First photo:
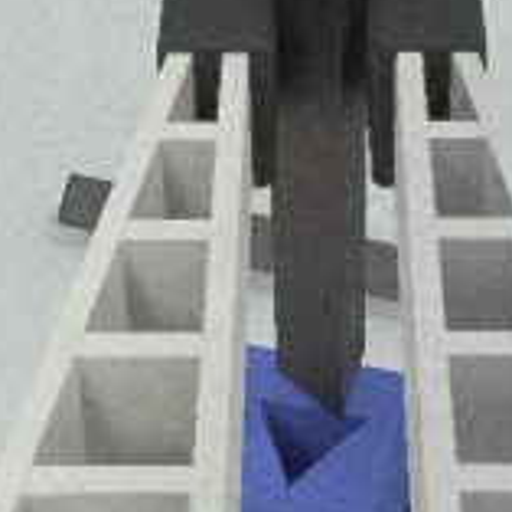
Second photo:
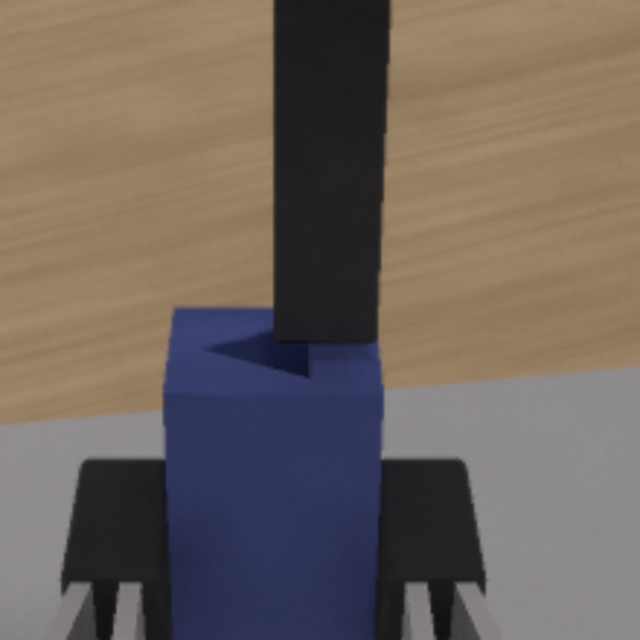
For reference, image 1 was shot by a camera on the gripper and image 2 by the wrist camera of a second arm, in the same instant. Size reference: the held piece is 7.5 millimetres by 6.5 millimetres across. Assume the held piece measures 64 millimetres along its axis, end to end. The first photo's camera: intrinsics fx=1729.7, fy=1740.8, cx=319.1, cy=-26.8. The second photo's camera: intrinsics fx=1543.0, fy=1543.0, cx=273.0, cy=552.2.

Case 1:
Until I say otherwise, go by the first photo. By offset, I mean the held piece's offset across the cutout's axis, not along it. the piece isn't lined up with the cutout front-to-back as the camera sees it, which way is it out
back, away from the camera

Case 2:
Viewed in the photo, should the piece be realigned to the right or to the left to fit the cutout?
Left

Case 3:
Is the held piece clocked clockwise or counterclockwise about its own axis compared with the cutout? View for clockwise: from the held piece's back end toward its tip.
counterclockwise

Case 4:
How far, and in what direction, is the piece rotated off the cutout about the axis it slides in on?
29 degrees counterclockwise
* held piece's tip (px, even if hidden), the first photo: [327, 384]
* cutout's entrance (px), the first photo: [305, 432]
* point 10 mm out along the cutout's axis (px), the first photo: [303, 346]
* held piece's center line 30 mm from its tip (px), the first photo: [326, 100]
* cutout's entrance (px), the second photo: [273, 348]
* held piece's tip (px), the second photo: [324, 333]
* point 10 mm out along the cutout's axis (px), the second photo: [273, 220]
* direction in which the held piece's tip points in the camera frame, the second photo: [0.00, 0.83, 0.56]
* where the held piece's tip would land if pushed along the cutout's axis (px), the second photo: [324, 354]
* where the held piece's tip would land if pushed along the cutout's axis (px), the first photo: [327, 398]

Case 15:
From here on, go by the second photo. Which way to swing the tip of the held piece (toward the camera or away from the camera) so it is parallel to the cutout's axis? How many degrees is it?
0°
